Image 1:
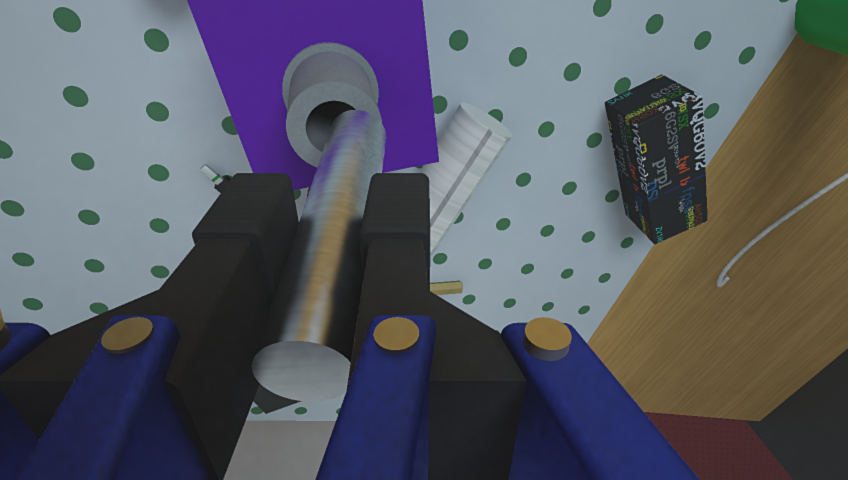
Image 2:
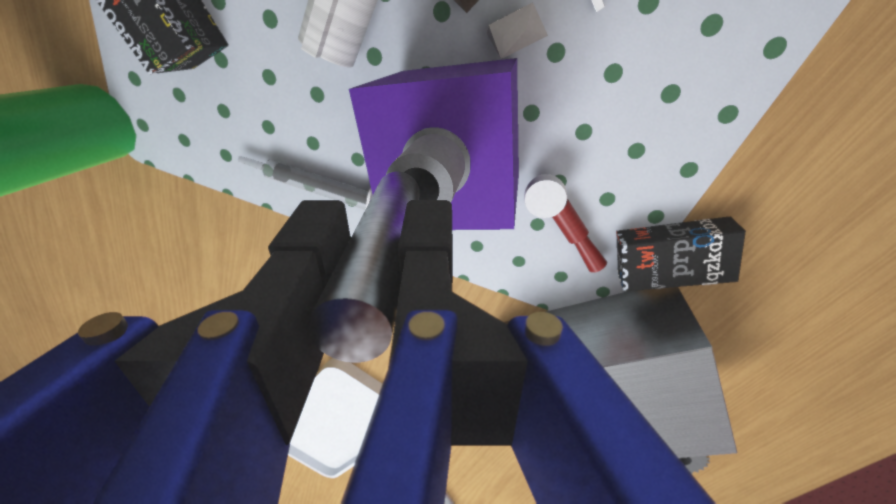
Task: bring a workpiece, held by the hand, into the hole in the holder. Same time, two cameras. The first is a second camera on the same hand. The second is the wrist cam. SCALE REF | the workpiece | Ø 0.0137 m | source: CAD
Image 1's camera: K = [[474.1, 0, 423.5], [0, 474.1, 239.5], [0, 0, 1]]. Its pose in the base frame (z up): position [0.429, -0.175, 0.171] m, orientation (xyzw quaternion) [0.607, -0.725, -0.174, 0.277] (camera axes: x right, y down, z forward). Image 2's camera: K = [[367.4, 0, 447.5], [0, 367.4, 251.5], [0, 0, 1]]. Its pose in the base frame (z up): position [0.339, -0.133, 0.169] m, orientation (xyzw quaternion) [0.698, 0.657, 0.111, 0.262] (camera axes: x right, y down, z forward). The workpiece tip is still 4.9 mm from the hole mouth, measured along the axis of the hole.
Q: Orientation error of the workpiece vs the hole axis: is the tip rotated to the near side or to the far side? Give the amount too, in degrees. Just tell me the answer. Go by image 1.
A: Near side, 2°
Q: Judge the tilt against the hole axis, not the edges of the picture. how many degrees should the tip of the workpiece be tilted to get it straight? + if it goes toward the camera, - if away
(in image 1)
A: -2°
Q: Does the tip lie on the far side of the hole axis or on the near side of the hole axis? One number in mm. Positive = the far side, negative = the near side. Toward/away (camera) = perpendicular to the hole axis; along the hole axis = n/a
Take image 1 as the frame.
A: 0
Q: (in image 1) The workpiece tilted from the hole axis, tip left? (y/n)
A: No
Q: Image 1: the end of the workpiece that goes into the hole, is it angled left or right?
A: right
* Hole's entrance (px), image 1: (335, 128)
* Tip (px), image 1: (358, 136)
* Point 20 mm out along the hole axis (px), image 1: (339, 165)
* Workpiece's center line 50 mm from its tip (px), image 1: (325, 279)
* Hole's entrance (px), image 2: (418, 188)
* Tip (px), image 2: (398, 192)
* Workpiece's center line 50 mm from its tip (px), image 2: (370, 273)
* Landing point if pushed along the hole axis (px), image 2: (403, 186)
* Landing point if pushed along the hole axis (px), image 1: (356, 128)
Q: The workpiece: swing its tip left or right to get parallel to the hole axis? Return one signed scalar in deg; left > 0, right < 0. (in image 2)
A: -11
